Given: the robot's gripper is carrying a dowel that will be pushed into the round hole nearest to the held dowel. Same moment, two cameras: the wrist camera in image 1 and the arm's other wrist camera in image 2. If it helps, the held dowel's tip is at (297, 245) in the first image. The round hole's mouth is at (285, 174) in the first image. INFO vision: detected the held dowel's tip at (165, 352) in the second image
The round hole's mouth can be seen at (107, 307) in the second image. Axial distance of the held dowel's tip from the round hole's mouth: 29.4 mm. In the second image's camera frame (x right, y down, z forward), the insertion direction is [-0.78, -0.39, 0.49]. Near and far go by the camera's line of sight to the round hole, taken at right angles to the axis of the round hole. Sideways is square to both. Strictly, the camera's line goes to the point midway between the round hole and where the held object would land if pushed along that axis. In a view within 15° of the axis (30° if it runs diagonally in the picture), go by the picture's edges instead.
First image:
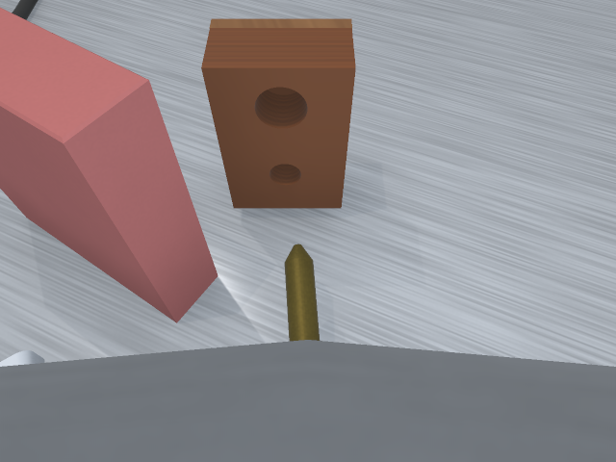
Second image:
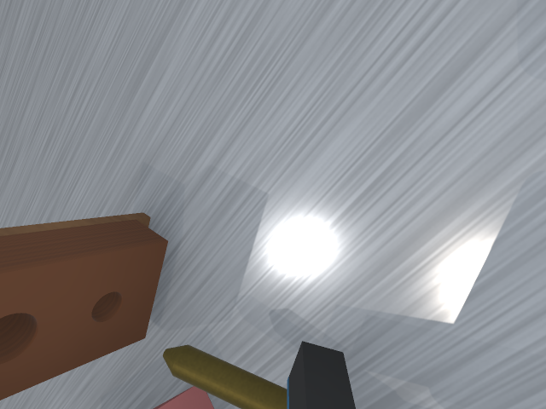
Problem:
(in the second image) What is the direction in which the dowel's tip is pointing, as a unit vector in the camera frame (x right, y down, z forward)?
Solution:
[-0.92, -0.29, 0.28]
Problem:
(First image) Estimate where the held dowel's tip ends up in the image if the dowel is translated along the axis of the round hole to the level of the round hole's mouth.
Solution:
(298, 169)
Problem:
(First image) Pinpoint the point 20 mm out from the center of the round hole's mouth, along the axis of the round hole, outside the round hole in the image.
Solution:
(283, 224)
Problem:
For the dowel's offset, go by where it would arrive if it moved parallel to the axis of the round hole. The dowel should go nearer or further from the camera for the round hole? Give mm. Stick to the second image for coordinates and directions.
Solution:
Further, 5.1 mm.
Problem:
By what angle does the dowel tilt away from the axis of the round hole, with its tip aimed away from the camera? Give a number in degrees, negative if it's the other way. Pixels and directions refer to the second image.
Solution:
-7
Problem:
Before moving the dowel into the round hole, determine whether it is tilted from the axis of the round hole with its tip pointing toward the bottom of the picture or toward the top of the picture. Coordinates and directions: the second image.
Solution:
Down
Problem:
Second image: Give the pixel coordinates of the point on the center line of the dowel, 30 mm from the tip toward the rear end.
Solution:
(268, 401)
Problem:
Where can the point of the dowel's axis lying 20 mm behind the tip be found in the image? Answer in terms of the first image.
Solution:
(302, 314)
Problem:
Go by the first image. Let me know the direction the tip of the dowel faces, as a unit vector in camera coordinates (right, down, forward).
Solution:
[-0.08, -0.94, 0.32]
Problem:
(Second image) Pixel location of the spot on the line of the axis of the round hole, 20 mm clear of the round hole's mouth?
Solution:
(147, 343)
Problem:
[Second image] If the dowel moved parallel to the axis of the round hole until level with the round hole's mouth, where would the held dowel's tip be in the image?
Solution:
(102, 296)
